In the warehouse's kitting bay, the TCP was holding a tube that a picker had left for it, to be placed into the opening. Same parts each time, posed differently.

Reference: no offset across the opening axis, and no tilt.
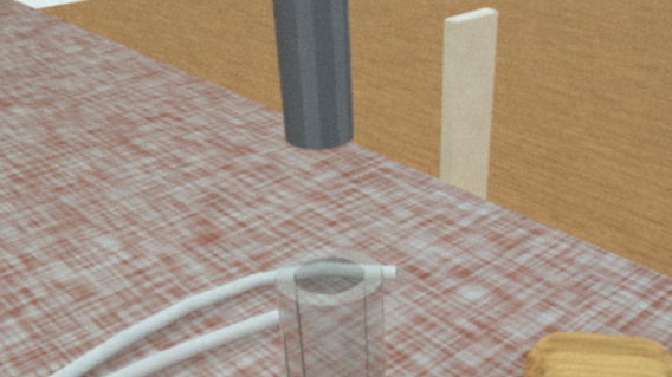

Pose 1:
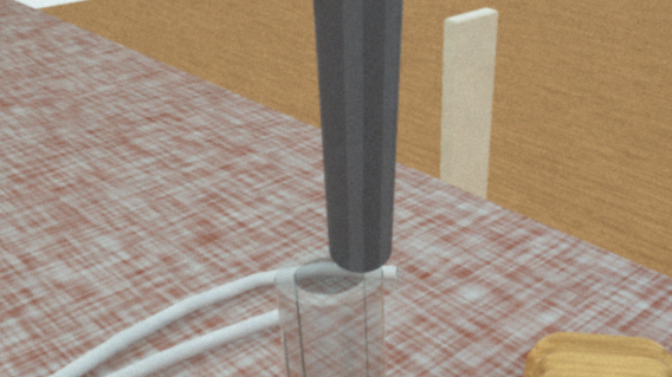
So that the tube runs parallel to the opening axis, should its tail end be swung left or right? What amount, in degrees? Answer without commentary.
left, 1 degree

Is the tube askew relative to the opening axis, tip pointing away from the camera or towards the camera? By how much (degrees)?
away, 22 degrees

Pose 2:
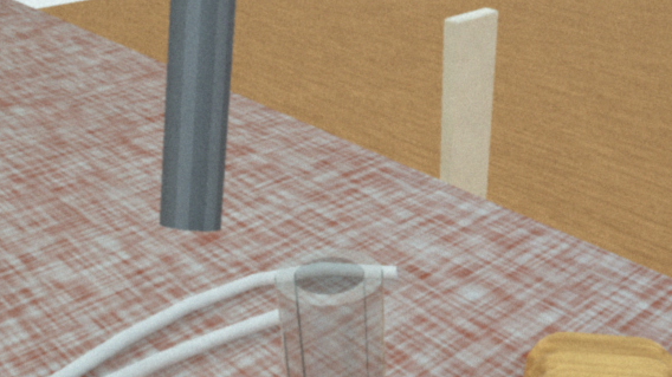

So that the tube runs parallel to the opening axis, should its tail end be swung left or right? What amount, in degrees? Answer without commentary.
left, 11 degrees

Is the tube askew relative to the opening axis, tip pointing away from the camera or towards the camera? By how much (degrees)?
towards, 20 degrees

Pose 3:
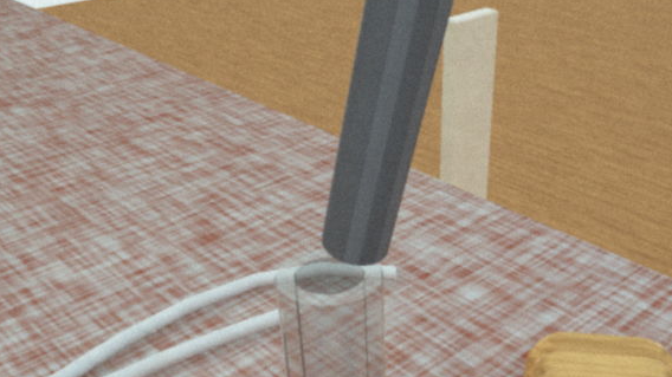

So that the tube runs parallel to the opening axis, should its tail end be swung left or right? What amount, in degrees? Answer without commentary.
left, 12 degrees

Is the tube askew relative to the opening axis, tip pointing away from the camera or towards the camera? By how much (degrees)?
away, 10 degrees

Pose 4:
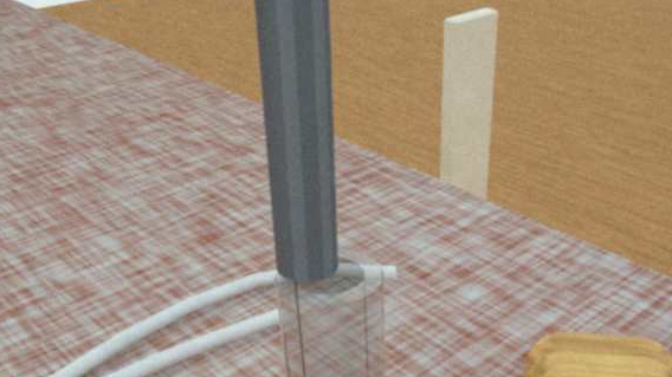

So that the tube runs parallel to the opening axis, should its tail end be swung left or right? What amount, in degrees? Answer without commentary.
left, 1 degree

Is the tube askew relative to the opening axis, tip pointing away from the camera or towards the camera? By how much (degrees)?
towards, 2 degrees

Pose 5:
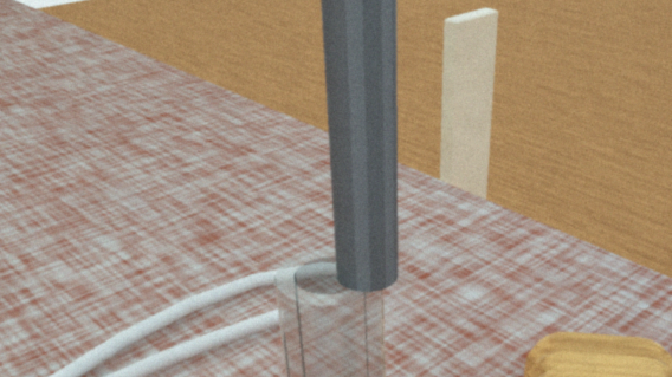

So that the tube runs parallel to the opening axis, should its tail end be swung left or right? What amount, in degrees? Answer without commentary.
0 degrees

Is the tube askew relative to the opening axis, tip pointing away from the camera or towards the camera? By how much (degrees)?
towards, 1 degree

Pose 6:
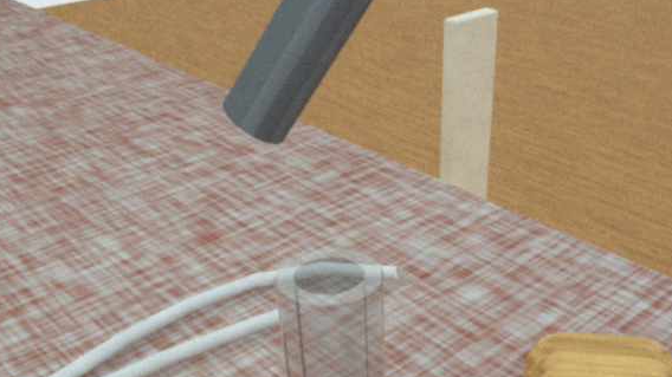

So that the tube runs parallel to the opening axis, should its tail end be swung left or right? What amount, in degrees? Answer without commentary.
left, 34 degrees

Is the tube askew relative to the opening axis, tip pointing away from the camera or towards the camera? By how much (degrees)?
away, 7 degrees
